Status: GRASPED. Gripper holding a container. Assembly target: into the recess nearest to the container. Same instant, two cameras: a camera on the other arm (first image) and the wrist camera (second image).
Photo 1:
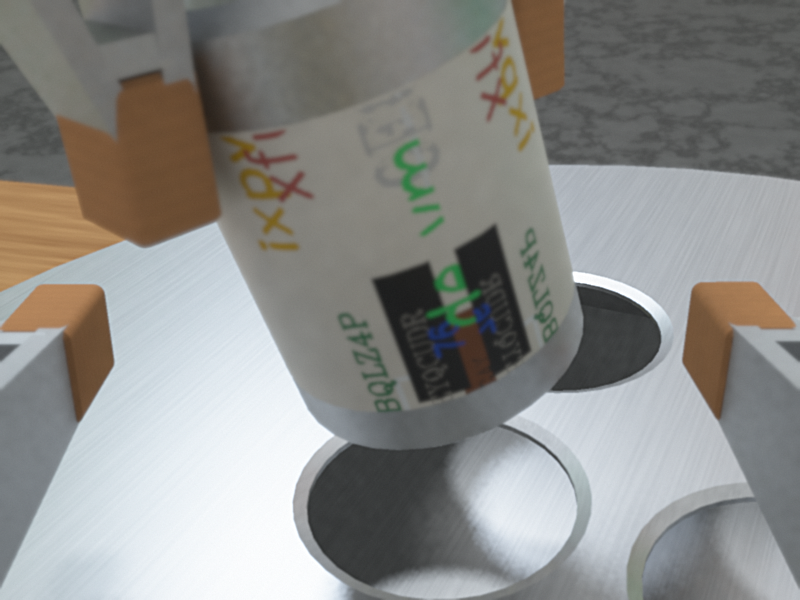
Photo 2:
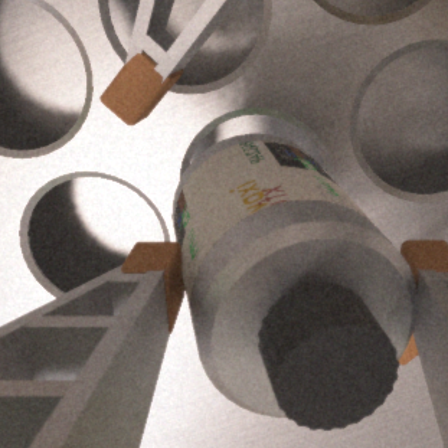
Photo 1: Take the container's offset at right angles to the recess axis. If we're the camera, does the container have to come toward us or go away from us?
away from us

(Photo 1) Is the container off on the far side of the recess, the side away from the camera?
No

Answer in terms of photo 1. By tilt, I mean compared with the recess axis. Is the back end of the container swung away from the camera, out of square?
No

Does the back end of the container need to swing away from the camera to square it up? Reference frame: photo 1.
Yes

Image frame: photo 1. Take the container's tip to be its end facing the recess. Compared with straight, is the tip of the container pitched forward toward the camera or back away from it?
The tip is pitched back away from the camera.

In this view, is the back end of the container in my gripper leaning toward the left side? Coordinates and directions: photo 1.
Yes

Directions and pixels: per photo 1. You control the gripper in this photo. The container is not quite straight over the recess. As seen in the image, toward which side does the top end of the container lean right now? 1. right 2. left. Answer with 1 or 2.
2

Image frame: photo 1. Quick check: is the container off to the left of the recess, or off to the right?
It's off to the right.
